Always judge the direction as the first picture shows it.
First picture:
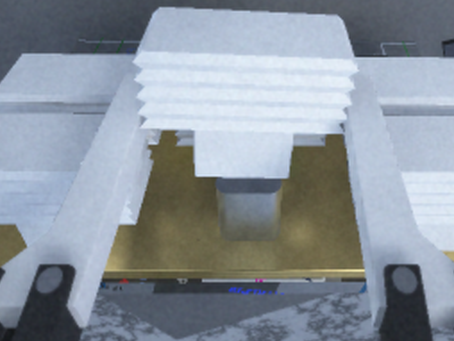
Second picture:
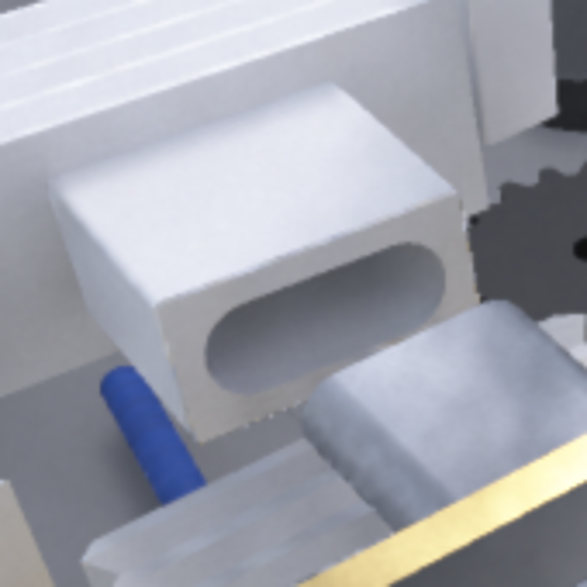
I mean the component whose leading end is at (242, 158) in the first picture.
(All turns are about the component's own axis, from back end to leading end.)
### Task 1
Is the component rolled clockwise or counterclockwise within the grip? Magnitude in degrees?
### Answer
2 deg counterclockwise
